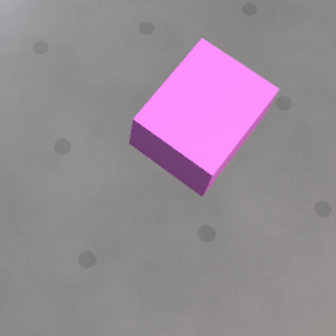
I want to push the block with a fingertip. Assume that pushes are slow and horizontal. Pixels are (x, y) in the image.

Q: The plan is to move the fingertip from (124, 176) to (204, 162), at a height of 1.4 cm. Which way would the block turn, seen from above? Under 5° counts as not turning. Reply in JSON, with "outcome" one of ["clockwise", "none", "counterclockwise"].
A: {"outcome": "counterclockwise"}
